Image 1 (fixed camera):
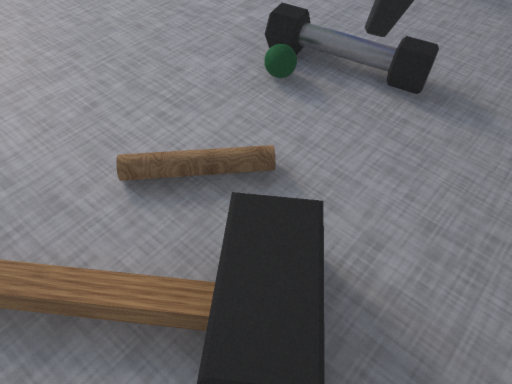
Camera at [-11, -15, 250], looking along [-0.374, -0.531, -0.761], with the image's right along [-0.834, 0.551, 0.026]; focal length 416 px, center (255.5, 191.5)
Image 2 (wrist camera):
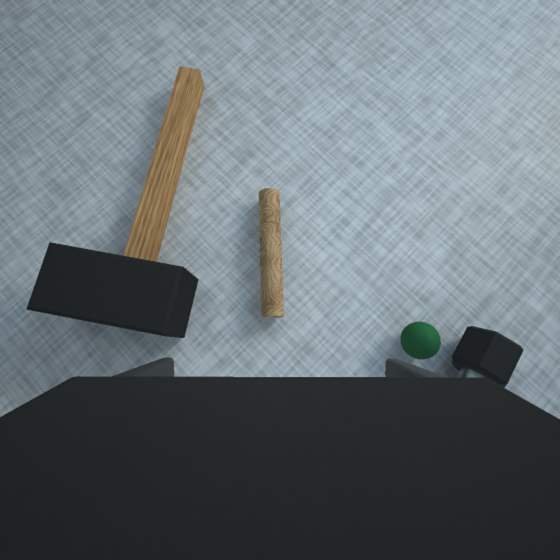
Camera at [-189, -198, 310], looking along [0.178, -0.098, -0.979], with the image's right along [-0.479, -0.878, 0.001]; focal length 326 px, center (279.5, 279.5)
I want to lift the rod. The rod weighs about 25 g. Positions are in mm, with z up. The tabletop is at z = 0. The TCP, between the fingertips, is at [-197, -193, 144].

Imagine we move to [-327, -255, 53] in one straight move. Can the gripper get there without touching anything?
Yes
